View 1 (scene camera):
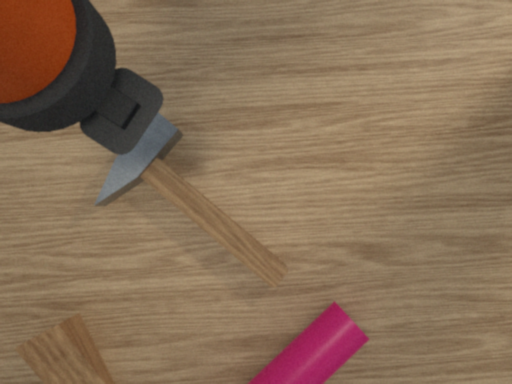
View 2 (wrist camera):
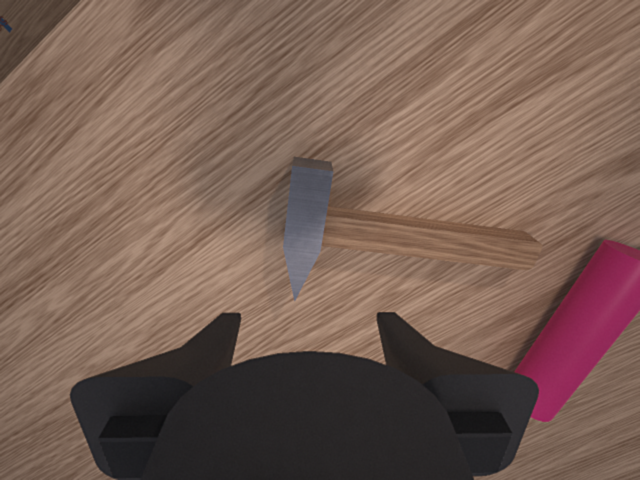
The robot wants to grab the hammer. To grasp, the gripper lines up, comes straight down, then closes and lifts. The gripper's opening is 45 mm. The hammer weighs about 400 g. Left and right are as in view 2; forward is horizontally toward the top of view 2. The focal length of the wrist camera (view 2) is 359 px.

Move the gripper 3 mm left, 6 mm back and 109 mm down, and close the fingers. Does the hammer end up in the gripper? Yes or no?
No
